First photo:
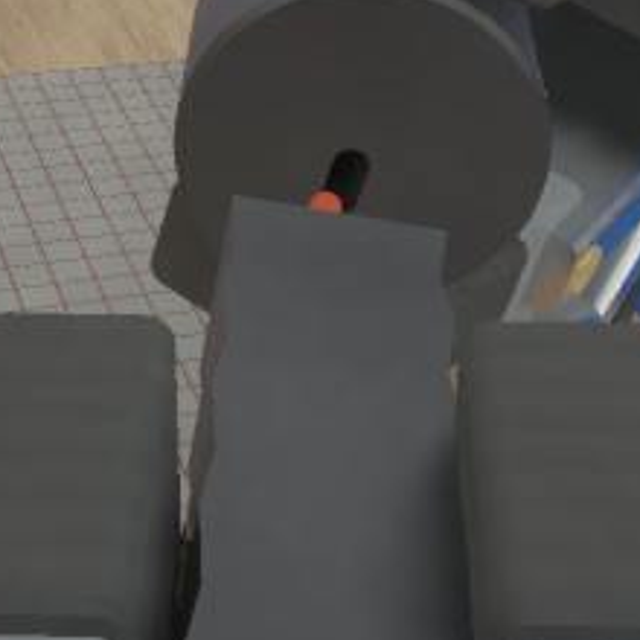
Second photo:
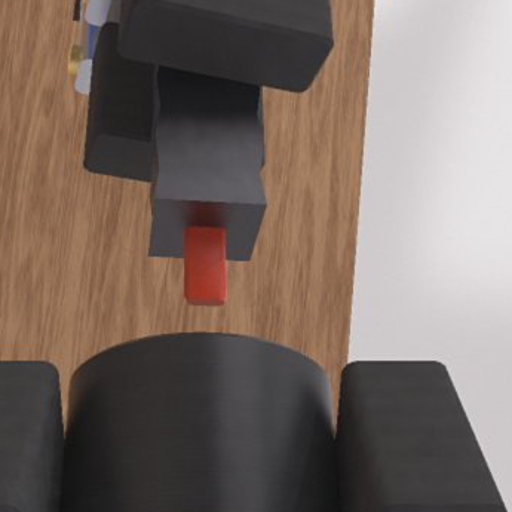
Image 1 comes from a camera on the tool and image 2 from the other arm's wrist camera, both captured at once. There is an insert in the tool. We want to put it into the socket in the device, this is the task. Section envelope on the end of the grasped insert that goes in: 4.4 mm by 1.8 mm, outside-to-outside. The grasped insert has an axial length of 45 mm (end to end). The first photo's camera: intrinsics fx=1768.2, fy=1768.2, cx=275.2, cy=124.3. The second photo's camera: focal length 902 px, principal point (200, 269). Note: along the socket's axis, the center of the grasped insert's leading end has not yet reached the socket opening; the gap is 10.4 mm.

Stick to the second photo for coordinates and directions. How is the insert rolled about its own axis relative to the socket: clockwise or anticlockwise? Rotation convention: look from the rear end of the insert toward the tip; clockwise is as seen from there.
anticlockwise
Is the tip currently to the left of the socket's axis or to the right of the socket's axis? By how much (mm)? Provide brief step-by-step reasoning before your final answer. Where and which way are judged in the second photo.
Tip at (205, 302), socket at (175, 388)
Gap along the axis ≈ 10.4 mm
Pushed straight in, it lands at (205, 397)
Its miss has a component of 30.3 px to the right
Scale that way ≈ 10.48 px/mm
Offset = 30.3 / 10.48 = 2.9 mm
=> 2.9 mm right
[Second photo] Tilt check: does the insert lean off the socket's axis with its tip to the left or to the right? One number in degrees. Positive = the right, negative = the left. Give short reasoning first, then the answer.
Tip at (205, 302)
30 mm back along its center line: (203, 79)
If it were straight, that would be at (204, 79)
The difference has a component of 1.8 px to the left
At about 8.41 px/mm, that's 1.8 / 8.41 = 0.2 mm
Its rear end leans asin(0.2 / 30) = 0° that way
=> 0
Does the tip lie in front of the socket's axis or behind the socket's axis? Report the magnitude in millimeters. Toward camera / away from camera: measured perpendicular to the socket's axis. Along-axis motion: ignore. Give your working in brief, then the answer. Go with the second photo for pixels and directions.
The second photo: tip at (205, 302), socket at (175, 388)
The first photo: tip at (321, 219), socket at (344, 182)
Let g be the gap along the axis, d the offset away from the second photo's camera, and s the offset to the right in the second photo
s ≈ 2.9 mm
In the second photo it looks 8.7 mm out along the axis: 0.92 g - 0.38 d + 0.01 s = 8.7
In the first photo it looks -1.4 mm across the axis (right is positive): -0.96 d + 0.29 s = -1.4
Solving: g = 10.4 mm, d = 2.3 mm
=> 2.3 mm behind
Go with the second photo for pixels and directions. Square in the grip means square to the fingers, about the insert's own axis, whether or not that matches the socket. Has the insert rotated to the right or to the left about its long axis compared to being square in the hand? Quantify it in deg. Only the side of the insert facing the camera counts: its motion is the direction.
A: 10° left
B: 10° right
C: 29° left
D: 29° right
A
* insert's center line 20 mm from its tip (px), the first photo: (317, 434)
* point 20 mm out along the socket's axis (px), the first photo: (345, 364)
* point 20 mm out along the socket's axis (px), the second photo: (178, 211)
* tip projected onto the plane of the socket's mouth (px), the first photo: (322, 135)
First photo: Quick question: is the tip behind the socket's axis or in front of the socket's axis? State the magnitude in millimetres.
3.4 mm in front
